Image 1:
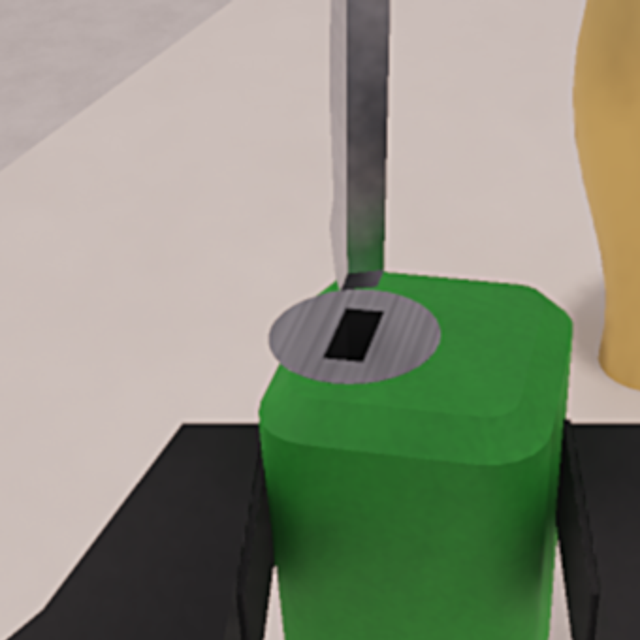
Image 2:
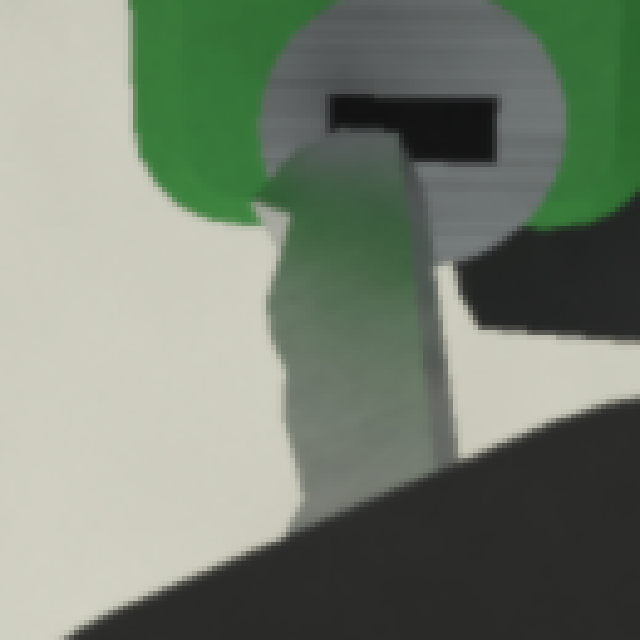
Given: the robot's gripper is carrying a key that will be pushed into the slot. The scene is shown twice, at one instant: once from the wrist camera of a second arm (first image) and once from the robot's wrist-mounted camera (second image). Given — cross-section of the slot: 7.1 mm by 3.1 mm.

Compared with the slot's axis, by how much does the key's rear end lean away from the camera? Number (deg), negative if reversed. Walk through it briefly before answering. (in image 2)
Tip at [333, 167]
30 mm back along its center line: [357, 512]
If it were straight, that would be at [322, 557]
The difference has a component of 43.7 px towards the camera
At about 25.23 px/mm, that's 43.7 / 25.23 = 1.7 mm
Its rear end leans asin(1.7 / 30) = 3° that way, so its tip points away from the camera
So: -3

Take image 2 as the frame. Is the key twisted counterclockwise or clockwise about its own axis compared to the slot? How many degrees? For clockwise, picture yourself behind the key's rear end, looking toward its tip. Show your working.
Across its tip, its midline runs from [311, 178] to [355, 157]
Matched to the slot, that would run from [308, 168] to [358, 167]
So it's rolled about 25° counterclockwise
So: Counterclockwise, 25°

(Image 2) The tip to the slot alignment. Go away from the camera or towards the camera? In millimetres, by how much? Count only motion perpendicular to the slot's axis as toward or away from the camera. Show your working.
Image 2: tip at [333, 167], slot at [412, 128]
Image 1: tip at [355, 281], slot at [354, 334]
Let g be the gap along the axis, d the offset away from image 2's camera, and s the offset to the right in image 2
s ≈ -3.2 mm
In image 2 it looks 1.5 mm out along the axis: 0.42 g + 0.91 d + 0.02 s = 1.5
In image 1 it looks 3.9 mm out along the axis: 0.84 g + 0.14 d - 0.52 s = 3.9
Solving: g = 2.6 mm, d = 0.5 mm
So: Towards, 0.5 mm

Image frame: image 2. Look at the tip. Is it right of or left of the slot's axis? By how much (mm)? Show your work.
Tip at [333, 167], slot at [412, 128]
Gap along the axis ≈ 2.6 mm
Pushed straight in, it lands at [334, 140]
Its miss has a component of 78.1 px left
Scale that way ≈ 24.1 px/mm
Offset = 78.1 / 24.1 = 3.2 mm
So: Left, 3.2 mm
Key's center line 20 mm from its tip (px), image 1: [357, 14]
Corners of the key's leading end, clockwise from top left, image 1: [335, 275], [371, 272], [376, 287], [340, 290]
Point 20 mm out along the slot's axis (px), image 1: [340, 67]
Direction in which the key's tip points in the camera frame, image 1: [-0.04, 0.71, 0.70]
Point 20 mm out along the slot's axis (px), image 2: [415, 364]
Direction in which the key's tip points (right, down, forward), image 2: [-0.01, -0.57, 0.82]
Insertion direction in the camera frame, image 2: [0.03, -0.62, 0.79]
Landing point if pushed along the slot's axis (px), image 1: [357, 311]
